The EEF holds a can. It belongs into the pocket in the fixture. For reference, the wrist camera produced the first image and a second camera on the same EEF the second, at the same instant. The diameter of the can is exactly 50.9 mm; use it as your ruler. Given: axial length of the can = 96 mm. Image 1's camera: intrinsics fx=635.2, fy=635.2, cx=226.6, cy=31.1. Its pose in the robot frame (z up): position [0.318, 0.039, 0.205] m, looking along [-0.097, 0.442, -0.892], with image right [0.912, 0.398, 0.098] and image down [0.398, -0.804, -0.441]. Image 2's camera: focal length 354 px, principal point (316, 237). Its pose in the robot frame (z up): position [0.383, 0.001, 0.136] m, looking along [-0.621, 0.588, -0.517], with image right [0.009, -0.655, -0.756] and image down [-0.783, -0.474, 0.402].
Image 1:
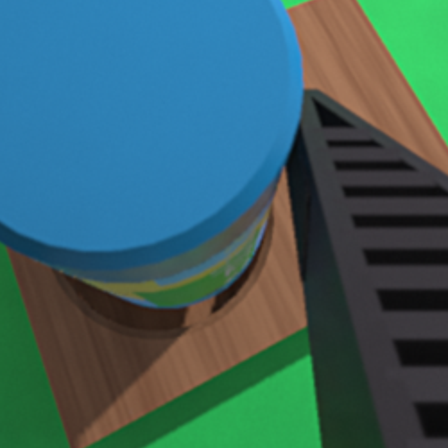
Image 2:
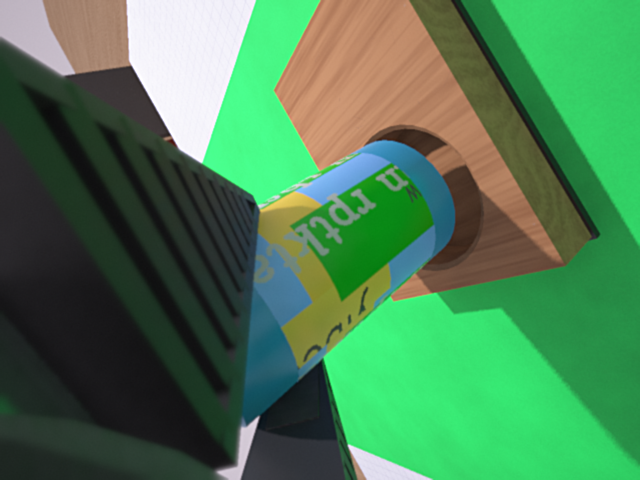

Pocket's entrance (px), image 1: (160, 212)
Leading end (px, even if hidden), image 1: (171, 206)
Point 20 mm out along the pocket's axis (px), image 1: (161, 197)
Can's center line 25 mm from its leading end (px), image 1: (162, 185)
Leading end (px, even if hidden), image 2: (399, 200)
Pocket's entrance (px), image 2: (409, 202)
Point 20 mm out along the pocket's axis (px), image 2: (376, 220)
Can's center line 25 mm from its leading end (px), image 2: (357, 229)
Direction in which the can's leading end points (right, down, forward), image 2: [0.72, -0.49, 0.48]
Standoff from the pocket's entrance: 4.4 mm
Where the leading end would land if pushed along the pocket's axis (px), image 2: (406, 196)
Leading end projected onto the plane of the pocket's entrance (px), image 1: (170, 209)

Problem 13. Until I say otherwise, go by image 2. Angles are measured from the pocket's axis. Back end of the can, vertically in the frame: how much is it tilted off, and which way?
5°, down

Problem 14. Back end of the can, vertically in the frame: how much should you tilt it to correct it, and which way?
5°, up

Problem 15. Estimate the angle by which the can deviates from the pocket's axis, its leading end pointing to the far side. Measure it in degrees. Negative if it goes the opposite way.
-2

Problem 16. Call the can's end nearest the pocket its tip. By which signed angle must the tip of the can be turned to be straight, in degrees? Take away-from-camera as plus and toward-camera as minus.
+2°

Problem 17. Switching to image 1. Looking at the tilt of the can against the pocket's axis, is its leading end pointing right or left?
Right

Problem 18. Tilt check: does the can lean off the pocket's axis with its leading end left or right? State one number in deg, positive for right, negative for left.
6
